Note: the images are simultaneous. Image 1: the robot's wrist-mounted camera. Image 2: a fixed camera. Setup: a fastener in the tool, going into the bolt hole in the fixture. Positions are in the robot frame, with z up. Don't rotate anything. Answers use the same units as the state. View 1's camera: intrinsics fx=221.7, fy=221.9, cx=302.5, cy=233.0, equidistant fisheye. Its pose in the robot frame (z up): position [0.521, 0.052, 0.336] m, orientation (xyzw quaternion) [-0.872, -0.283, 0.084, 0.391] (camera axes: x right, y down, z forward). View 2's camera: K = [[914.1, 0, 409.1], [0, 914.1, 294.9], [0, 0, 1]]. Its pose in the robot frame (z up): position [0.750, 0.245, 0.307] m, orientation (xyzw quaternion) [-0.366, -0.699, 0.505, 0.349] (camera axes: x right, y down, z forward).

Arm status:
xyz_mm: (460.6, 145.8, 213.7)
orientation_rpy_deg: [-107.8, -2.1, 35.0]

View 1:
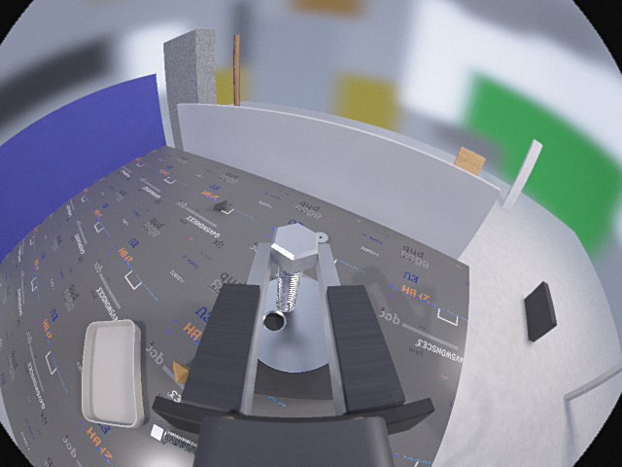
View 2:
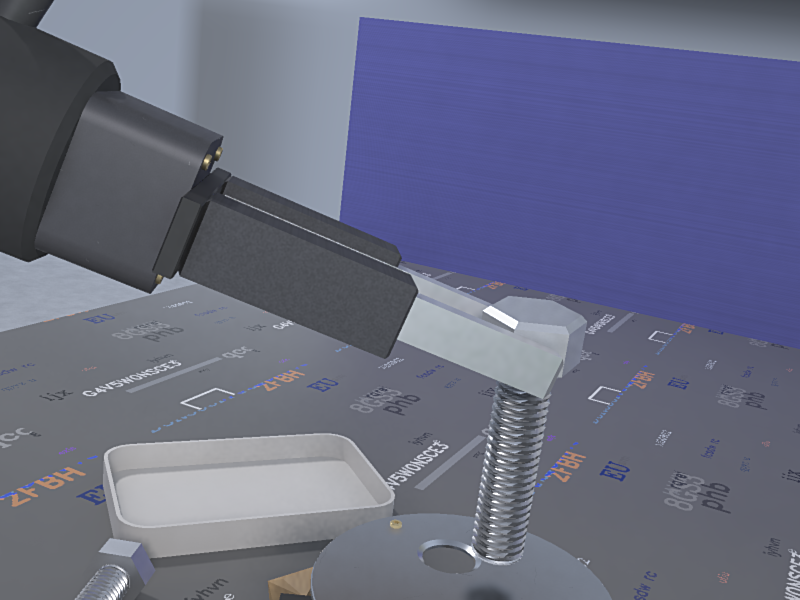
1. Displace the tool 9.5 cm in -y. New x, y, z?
(460.6, 50.8, 213.7)

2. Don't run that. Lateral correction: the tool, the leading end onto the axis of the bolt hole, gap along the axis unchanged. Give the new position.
(460.3, 127.2, 213.7)
